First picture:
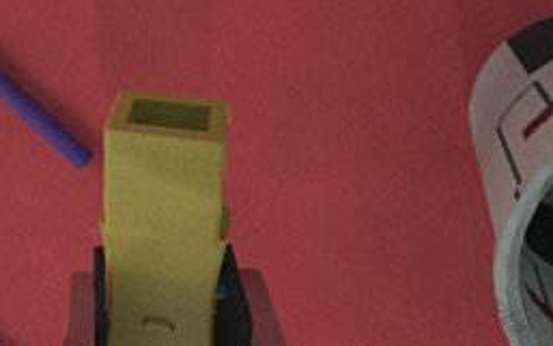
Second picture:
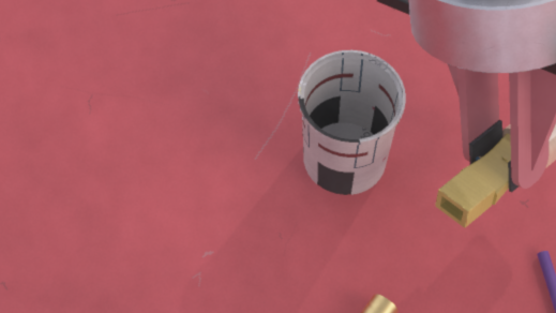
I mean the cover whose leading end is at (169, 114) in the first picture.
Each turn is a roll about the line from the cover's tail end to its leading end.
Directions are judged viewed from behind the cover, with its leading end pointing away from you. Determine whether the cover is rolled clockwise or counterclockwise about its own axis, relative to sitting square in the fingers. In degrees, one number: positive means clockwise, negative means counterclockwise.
-13
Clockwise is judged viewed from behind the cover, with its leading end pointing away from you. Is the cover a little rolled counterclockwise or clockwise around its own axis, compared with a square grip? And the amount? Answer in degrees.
13 degrees counterclockwise
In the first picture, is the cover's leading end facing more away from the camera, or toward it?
toward
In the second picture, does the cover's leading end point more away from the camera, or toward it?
toward
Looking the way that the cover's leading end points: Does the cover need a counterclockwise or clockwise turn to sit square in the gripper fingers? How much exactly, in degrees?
13 degrees clockwise
